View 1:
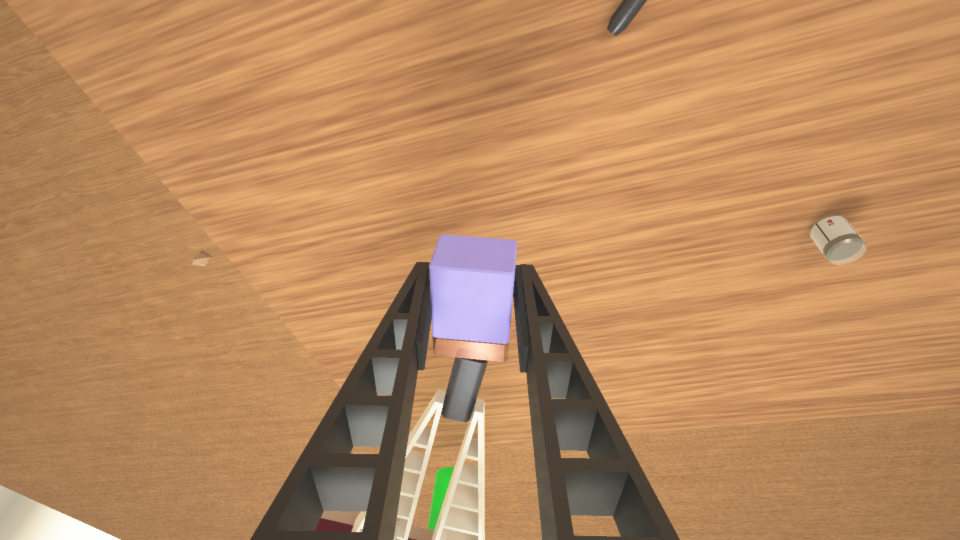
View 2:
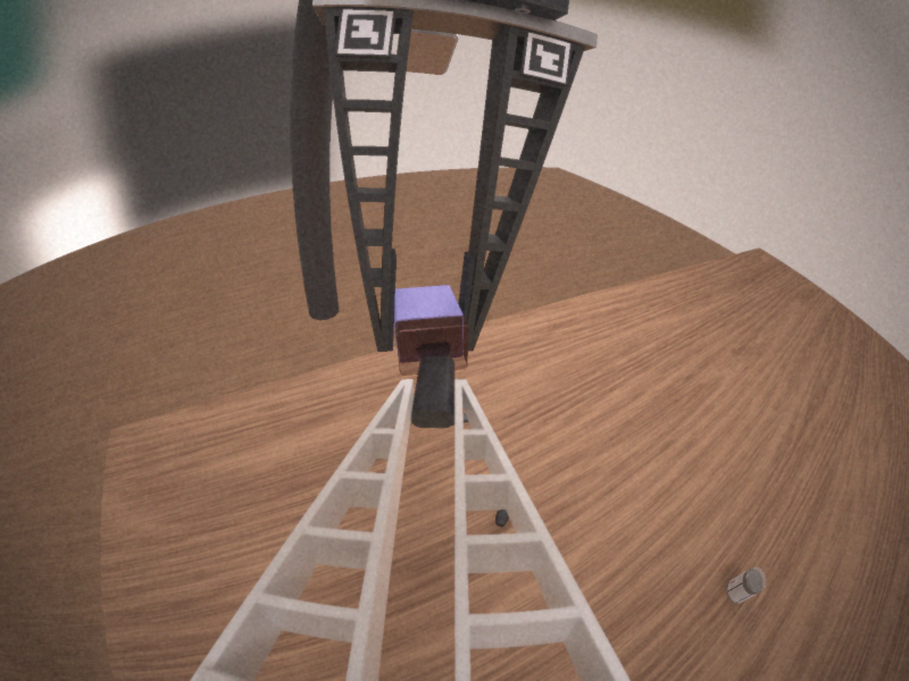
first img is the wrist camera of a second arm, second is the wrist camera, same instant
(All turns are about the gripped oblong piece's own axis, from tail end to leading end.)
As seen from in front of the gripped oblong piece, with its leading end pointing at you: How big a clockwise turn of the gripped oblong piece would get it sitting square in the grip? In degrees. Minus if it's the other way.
0
